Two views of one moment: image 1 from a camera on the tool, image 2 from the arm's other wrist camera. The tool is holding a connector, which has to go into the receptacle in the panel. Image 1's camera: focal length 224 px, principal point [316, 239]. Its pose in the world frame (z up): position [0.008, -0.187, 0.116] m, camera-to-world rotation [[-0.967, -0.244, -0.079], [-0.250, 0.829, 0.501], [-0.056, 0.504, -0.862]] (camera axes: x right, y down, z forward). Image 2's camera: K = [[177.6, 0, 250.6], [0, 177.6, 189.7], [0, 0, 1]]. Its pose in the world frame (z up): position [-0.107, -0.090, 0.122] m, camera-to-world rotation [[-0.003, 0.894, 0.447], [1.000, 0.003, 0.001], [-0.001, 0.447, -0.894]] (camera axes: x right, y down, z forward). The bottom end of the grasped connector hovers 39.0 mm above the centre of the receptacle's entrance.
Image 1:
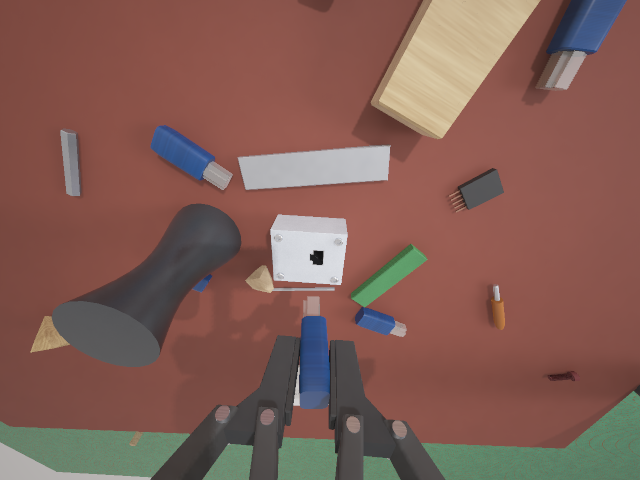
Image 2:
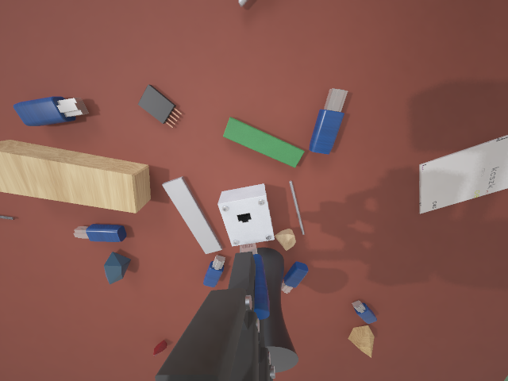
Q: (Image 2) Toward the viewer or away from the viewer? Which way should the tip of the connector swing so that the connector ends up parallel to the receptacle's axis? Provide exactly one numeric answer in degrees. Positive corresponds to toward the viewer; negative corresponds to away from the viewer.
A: +5
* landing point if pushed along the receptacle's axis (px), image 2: [249, 217]
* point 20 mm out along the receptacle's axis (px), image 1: [316, 275]
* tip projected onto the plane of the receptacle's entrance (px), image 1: [316, 263]
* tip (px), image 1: [313, 303]
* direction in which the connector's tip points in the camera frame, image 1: [-0.02, -0.56, 0.83]
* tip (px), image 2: [248, 247]
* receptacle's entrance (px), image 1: [318, 257]
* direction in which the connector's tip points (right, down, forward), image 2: [-0.05, -0.36, 0.93]
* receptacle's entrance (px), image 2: [244, 217]
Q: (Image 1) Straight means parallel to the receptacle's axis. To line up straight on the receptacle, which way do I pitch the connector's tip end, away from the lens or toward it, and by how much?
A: Away from the lens, 4°
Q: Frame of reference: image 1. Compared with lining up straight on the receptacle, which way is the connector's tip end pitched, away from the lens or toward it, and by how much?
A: Toward the lens, 4°
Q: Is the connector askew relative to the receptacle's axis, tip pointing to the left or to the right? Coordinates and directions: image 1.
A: left
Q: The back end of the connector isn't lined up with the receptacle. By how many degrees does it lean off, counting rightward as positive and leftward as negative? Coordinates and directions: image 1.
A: +5°
